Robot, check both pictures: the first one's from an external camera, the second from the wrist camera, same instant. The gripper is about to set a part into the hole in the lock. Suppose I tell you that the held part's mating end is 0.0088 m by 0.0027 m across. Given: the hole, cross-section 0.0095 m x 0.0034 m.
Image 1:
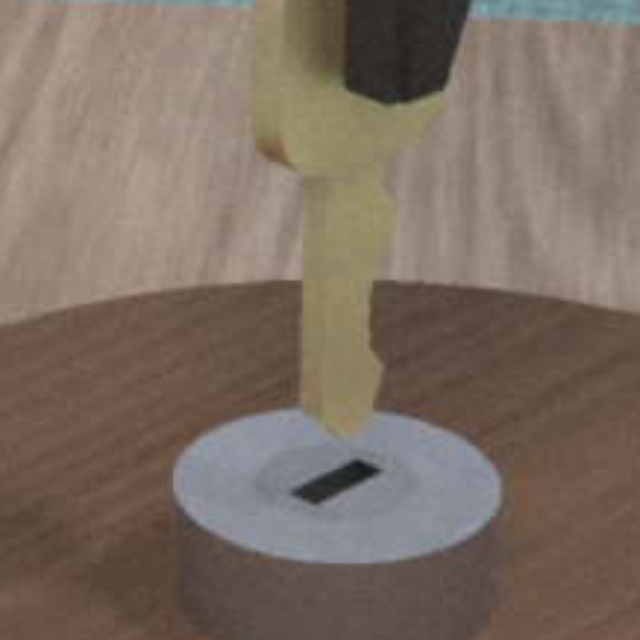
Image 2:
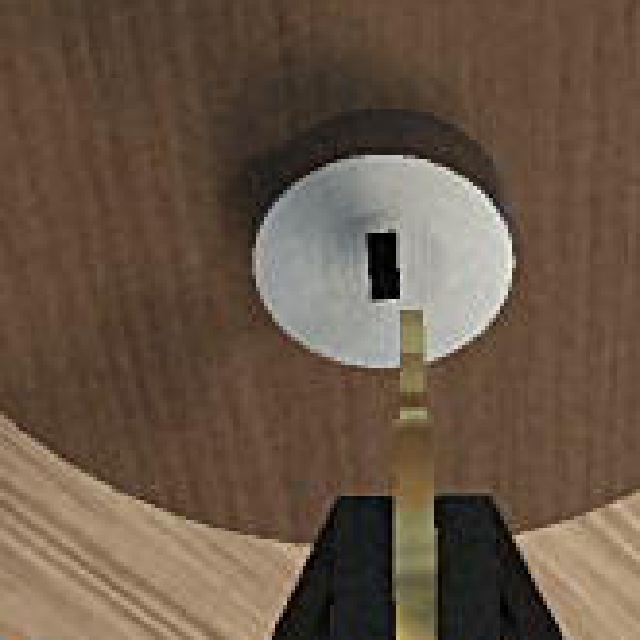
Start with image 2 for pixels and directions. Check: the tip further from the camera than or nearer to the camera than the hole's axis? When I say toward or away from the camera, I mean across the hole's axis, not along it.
further
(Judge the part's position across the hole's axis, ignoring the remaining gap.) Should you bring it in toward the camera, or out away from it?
In toward the camera
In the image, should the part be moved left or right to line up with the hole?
Left
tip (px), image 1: (344, 430)
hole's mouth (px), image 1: (336, 482)
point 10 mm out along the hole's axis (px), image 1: (338, 382)
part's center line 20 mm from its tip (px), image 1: (349, 224)
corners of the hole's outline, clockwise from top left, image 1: (287, 493), (356, 458), (384, 471), (315, 506)
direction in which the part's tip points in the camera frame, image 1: [0.00, 0.95, 0.32]
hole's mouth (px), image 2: (383, 266)
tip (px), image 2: (411, 319)
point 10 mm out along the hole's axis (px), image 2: (383, 316)
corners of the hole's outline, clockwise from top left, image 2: (366, 232), (396, 231), (400, 298), (371, 299)
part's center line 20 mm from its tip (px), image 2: (412, 433)
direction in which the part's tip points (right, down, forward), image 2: [-0.01, -0.71, 0.70]
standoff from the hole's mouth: 7.2 mm
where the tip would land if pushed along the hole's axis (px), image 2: (410, 283)
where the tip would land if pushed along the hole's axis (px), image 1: (342, 503)
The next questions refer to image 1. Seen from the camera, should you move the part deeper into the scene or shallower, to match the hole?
Deeper
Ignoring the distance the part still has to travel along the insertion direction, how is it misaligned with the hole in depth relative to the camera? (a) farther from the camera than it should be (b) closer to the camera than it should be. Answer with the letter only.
b
